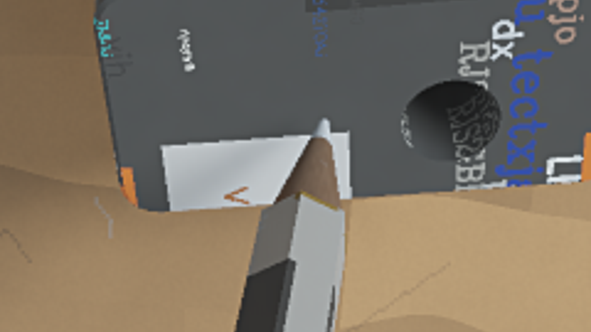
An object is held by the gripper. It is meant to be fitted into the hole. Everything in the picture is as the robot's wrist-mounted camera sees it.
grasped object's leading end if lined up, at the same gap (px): (454, 141)
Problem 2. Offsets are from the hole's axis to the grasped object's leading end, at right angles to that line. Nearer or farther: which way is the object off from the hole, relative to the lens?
Nearer
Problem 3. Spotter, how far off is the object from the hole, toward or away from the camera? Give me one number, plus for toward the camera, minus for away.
+6 mm
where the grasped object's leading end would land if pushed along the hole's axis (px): (322, 103)
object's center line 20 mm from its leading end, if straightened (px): (333, 234)
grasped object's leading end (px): (323, 122)
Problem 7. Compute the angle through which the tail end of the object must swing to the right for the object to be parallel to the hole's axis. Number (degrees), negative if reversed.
8
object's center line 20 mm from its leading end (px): (304, 225)
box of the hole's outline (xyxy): [401, 80, 500, 161]
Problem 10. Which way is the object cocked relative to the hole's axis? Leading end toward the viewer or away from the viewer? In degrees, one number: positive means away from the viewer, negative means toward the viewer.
4
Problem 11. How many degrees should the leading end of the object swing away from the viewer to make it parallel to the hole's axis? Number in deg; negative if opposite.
-4
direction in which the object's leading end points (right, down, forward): [0.18, -0.65, 0.74]
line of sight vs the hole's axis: 36°
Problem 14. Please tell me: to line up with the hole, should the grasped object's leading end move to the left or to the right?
right
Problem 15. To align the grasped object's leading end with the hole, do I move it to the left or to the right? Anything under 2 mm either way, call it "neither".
right
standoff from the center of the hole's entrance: 4 mm
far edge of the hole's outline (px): (454, 160)
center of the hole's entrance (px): (450, 121)
